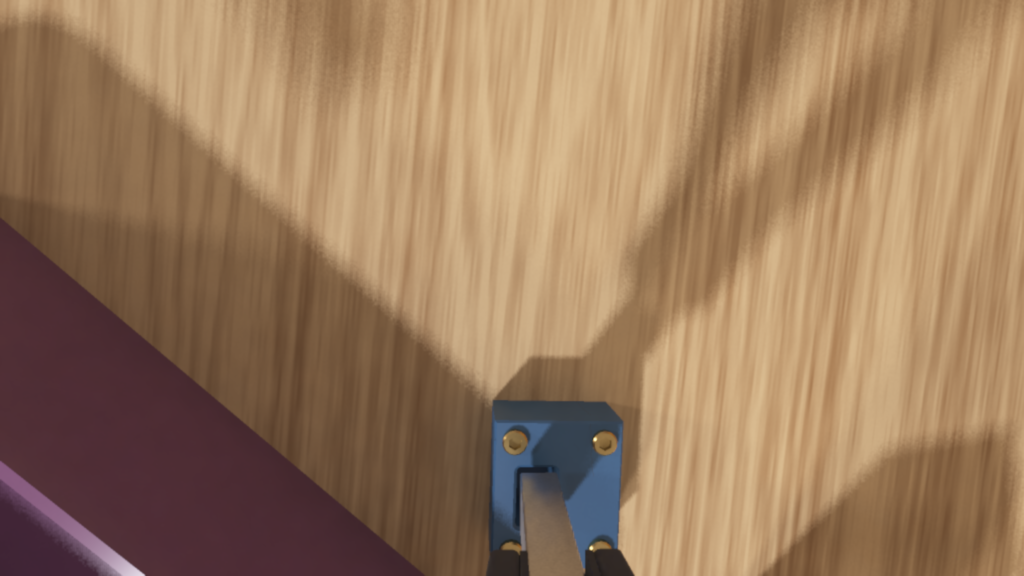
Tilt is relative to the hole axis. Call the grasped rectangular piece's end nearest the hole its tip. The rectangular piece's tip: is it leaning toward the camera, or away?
away
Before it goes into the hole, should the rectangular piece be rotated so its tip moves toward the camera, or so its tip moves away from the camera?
It should be rotated so its tip moves toward the camera.
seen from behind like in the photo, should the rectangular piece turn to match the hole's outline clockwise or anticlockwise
clockwise
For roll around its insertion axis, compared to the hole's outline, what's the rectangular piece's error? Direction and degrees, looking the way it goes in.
Counterclockwise 2°
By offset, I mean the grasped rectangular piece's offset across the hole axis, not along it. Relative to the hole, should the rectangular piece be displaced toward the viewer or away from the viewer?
Away from the viewer
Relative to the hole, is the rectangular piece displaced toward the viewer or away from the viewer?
Toward the viewer
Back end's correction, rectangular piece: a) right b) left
a
